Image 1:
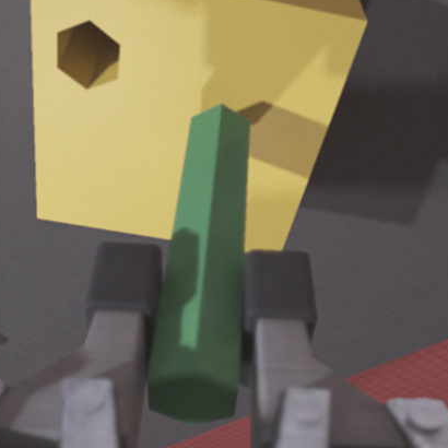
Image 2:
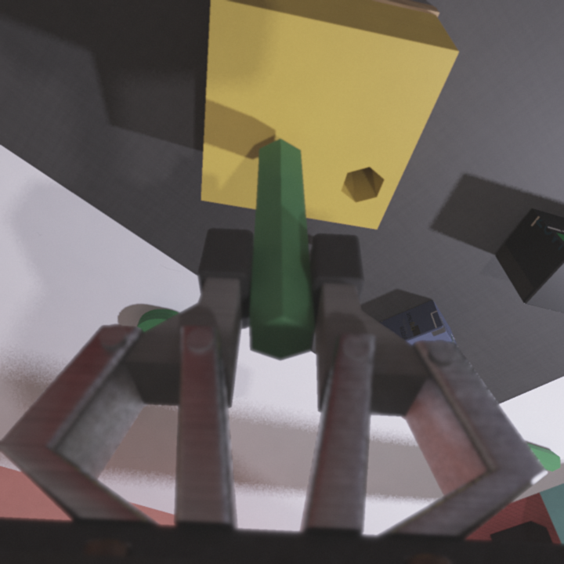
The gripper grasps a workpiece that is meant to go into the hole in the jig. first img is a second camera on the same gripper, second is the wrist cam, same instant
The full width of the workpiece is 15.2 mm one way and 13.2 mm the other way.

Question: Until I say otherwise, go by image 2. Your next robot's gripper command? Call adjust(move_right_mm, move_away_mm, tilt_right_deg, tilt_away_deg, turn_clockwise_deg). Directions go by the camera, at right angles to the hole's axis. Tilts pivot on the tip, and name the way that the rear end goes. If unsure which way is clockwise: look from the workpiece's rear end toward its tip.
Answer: adjust(27.3, 17.1, -3, 2, 8)
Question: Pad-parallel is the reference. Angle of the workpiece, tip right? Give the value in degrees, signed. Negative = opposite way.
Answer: -2.4
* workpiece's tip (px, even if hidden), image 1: (219, 132)
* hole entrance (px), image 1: (88, 56)
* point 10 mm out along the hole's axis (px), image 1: (80, 77)
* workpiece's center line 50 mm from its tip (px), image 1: (202, 294)
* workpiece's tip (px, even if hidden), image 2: (279, 159)
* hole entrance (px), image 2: (362, 185)
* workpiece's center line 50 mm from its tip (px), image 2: (280, 268)
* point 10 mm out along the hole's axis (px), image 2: (365, 202)
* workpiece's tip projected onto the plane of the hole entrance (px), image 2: (280, 148)
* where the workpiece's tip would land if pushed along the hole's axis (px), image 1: (220, 117)
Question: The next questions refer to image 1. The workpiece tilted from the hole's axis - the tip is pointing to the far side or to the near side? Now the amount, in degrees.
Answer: near side, 2.3 degrees
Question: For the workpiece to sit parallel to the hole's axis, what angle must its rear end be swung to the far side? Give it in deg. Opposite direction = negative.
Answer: -2.3
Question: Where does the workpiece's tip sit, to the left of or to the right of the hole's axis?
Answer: right
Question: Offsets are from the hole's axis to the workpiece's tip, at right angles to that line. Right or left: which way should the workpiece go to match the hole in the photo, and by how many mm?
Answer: Left, 31 mm
